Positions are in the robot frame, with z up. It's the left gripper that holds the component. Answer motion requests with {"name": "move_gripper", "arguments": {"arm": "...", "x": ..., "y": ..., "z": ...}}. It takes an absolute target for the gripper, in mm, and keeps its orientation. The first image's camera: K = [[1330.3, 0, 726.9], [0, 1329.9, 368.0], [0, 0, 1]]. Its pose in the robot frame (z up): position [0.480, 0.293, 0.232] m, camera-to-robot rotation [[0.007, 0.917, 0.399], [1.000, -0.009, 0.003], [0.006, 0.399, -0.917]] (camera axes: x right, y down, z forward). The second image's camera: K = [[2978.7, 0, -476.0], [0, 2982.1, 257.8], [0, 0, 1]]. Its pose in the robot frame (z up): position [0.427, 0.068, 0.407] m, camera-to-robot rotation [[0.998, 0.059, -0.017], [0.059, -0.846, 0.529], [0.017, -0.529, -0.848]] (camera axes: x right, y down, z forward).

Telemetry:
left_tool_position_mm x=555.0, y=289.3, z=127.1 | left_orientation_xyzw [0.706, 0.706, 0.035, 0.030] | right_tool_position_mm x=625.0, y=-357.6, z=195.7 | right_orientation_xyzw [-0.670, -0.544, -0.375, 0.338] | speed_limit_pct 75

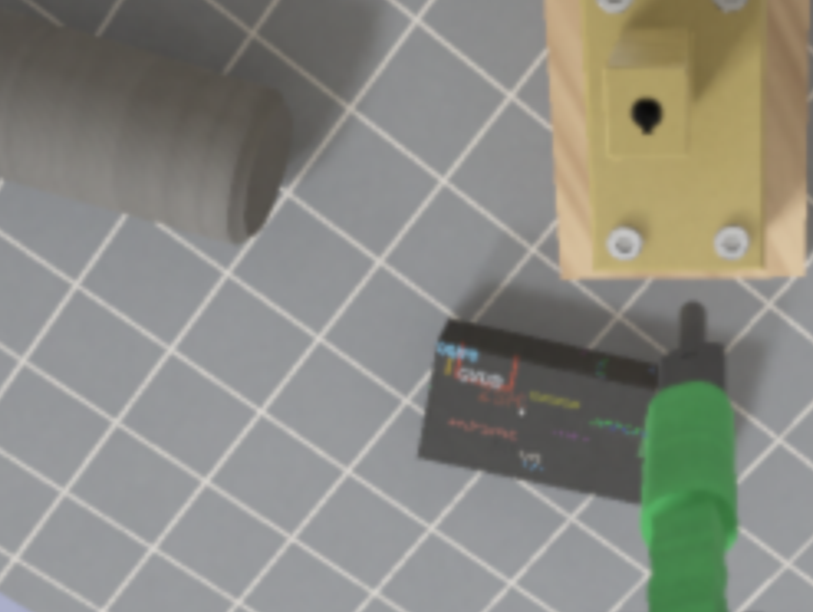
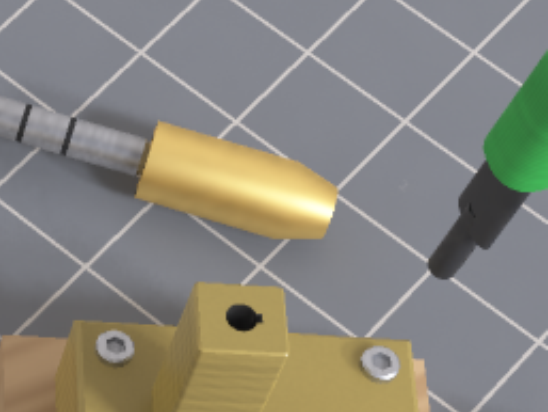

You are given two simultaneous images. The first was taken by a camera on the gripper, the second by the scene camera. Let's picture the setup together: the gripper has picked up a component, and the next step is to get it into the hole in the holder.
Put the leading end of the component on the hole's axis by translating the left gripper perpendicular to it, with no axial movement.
{"name": "move_gripper", "arguments": {"arm": "left", "x": 528.9, "y": 283.5, "z": 127.1}}
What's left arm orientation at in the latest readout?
[0.706, 0.706, 0.035, 0.030]
